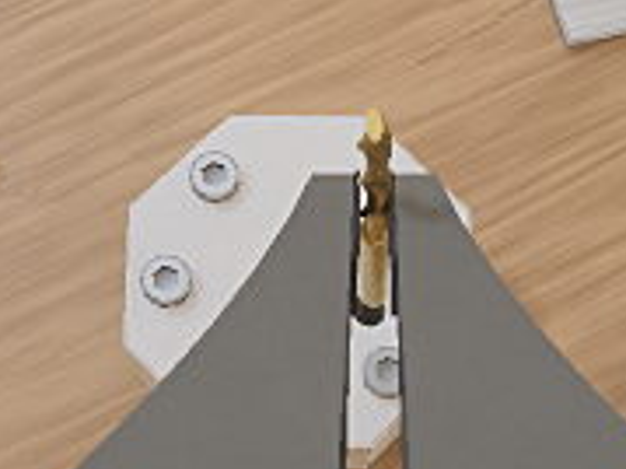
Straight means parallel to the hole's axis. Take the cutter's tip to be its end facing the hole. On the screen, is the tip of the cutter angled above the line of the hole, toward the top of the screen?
No
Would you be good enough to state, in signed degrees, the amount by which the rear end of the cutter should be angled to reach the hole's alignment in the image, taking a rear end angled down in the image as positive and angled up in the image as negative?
+3°
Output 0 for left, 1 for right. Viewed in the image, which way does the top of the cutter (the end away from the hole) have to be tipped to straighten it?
1
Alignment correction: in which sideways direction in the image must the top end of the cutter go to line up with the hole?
Right
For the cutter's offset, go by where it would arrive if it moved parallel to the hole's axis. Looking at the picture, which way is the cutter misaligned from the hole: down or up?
Down
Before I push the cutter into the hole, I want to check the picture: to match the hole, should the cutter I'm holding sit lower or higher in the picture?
higher
